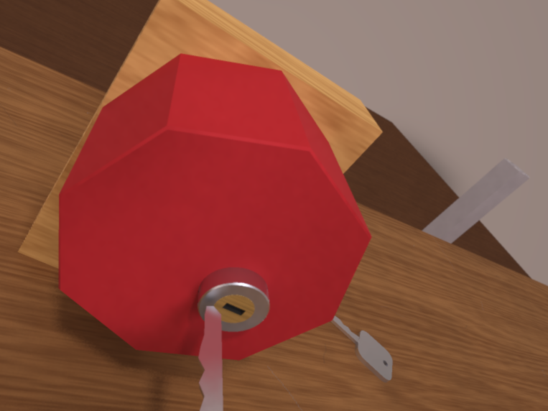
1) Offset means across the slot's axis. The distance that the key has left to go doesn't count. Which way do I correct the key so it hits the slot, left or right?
right

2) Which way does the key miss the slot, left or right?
left

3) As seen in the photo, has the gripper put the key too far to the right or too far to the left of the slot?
It has put it too far to the left.

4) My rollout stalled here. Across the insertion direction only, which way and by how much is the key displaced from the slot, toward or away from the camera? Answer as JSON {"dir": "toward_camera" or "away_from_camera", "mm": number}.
{"dir": "toward_camera", "mm": 2.8}

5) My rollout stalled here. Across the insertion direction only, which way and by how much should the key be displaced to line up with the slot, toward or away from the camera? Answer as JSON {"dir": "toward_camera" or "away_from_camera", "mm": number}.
{"dir": "away_from_camera", "mm": 2.8}

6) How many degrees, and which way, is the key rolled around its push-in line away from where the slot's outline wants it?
32° counterclockwise.

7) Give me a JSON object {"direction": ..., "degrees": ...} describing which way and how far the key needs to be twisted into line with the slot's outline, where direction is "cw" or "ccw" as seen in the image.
{"direction": "cw", "degrees": 32}

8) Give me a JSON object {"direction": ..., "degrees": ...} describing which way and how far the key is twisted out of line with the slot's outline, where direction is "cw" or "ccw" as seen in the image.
{"direction": "ccw", "degrees": 32}
